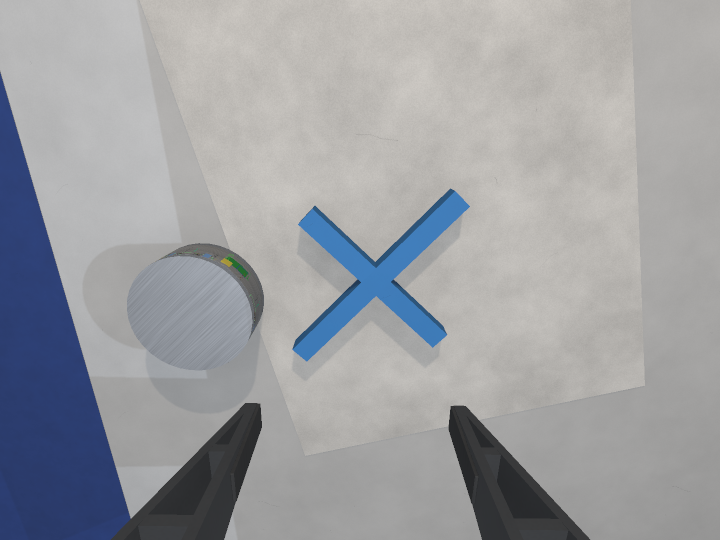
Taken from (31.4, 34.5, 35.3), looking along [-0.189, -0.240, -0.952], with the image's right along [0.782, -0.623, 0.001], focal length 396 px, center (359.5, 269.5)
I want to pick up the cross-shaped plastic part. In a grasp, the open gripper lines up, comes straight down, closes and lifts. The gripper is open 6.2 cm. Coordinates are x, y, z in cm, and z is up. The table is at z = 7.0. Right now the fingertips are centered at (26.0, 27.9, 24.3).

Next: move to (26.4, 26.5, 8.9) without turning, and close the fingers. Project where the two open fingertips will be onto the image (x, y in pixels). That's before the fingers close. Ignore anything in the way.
(330, 283) and (418, 284)

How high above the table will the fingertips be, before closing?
1.9 cm

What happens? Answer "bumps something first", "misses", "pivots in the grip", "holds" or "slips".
misses

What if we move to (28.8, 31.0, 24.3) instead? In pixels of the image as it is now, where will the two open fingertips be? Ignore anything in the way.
(258, 296) and (466, 299)
